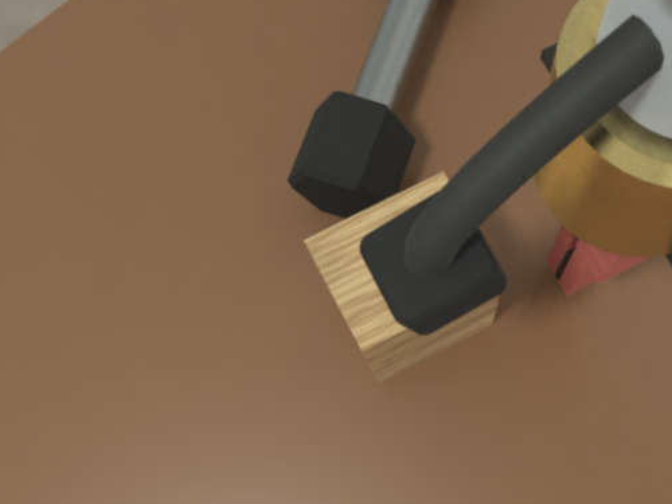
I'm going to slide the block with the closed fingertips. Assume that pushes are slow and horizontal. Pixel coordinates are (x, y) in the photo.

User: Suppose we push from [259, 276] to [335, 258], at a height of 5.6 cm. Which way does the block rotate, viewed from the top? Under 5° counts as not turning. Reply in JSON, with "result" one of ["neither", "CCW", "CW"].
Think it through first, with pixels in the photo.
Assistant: In the photo, it goes mostly right.
The center of mass is at [408, 286]. Projected to the push's height, it's at [406, 274].
The push's line passes above the center of mass.
Pushing right, above the center of mass, turns it clockwise.
Answer: {"result": "CW"}
